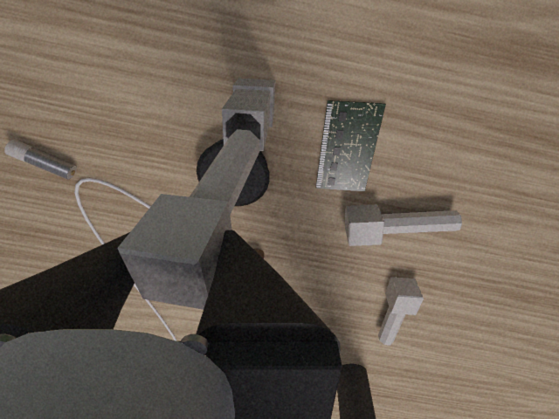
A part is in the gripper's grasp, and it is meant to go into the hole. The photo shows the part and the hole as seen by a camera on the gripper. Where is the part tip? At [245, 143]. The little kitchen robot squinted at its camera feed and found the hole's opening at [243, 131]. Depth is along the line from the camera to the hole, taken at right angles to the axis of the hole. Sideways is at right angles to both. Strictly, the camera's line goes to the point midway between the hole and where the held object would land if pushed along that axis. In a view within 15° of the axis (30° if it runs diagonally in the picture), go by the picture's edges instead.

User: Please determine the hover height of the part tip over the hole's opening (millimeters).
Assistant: 4
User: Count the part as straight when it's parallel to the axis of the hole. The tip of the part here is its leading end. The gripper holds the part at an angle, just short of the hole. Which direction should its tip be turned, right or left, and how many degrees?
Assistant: Left, 5 degrees
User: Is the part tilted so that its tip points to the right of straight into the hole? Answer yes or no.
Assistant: yes
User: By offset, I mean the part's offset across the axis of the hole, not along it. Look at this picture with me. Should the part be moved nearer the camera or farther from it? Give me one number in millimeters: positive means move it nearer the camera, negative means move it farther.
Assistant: +4 mm
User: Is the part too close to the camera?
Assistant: No.
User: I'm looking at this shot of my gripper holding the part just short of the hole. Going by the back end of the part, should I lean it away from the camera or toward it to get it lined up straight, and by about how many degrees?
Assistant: Toward the camera, 8°
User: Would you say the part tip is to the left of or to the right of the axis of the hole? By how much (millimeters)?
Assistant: 3 mm right
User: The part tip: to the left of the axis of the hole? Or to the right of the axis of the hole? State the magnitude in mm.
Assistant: 3 mm right
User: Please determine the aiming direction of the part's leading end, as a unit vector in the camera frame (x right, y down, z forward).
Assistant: [0.19, -0.62, 0.76]
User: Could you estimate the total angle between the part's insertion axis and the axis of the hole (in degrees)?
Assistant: 9
